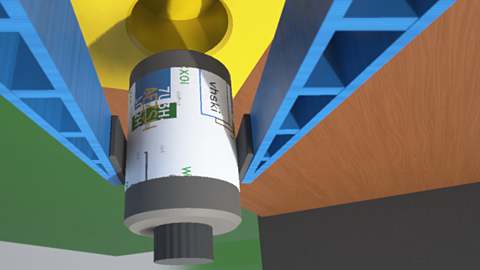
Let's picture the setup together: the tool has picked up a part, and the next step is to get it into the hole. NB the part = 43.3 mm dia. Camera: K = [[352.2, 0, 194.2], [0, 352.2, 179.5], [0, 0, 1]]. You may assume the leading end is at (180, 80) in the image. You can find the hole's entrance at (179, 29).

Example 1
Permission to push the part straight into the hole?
Yes. It's lined up and straight, so slide it straight in.
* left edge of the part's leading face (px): (134, 80)
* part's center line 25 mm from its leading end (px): (181, 132)
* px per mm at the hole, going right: 2.2
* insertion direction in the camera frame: [-0.03, -0.94, 0.34]
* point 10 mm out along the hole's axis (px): (179, 47)
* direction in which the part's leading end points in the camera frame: [-0.03, -0.94, 0.34]
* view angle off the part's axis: 55°
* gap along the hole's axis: 28 mm
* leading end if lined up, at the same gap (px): (180, 80)
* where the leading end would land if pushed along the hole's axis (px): (179, 29)
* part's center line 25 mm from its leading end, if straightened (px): (181, 132)
